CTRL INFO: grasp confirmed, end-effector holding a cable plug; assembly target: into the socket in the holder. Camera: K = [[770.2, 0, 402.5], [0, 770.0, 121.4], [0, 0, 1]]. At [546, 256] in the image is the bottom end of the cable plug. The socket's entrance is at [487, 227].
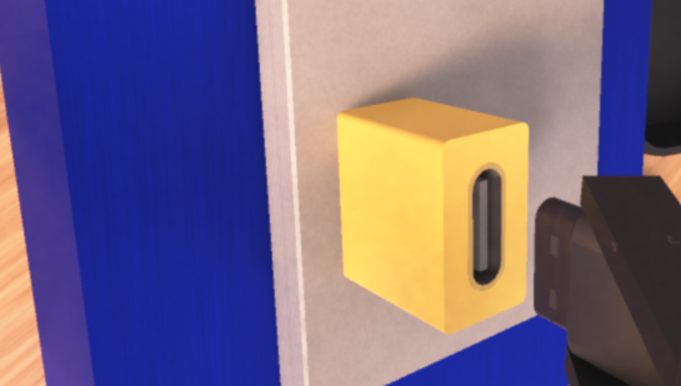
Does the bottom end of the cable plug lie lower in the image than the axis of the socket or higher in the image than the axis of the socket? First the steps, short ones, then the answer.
Tip at [546, 256], socket at [487, 227]
Gap along the axis ≈ 11.9 mm
Pushed straight in, it lands at [487, 233]
Its miss has a component of 5.5 px toward the bottom of the picture
Scale that way ≈ 6.53 px/mm
Offset = 5.5 / 6.53 = 0.8 mm
So: lower

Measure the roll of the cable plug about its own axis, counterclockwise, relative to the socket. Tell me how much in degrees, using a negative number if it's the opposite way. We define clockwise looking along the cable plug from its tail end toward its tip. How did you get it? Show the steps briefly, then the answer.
Across its tip, its midline runs from [545, 312] to [547, 198]
Matched to the socket, that would run from [543, 313] to [549, 197]
So it's rolled about 3° counterclockwise
So: 3
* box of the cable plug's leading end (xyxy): [532, 196, 560, 314]
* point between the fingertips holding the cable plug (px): [608, 275]
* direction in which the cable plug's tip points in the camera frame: [-0.62, -0.21, 0.76]
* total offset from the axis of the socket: 0.9 mm
